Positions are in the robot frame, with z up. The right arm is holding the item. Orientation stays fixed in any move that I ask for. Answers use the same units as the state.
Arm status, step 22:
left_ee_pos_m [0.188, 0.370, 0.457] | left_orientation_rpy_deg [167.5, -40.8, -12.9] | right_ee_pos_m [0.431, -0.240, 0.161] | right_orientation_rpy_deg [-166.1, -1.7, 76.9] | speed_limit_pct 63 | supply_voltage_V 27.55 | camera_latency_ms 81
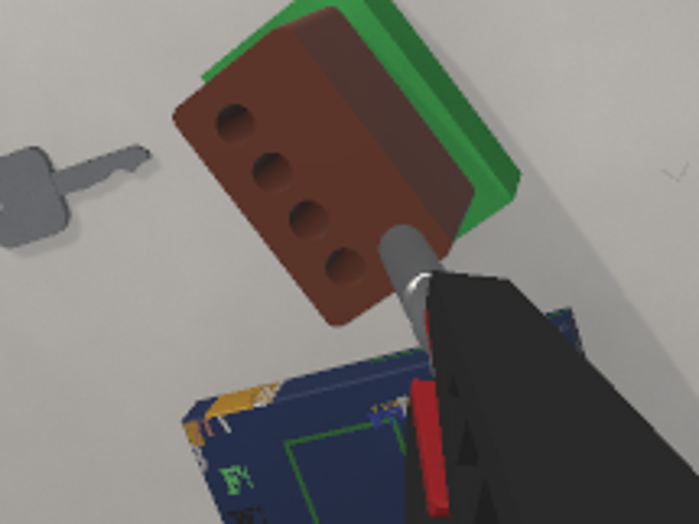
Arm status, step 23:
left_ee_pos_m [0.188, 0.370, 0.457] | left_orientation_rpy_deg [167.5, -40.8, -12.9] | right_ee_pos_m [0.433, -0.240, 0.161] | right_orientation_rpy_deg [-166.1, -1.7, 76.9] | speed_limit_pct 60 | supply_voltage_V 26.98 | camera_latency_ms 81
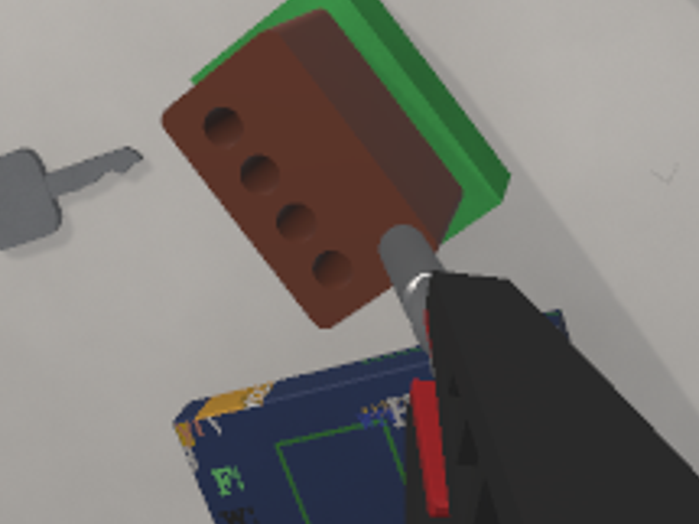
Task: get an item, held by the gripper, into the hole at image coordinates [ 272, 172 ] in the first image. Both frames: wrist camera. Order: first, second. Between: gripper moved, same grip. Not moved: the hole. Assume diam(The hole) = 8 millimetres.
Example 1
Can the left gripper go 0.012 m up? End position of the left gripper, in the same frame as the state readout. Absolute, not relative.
[0.188, 0.370, 0.469]
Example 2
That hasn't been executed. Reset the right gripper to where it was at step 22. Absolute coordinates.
[0.431, -0.240, 0.161]
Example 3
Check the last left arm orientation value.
[167.5, -40.8, -12.9]
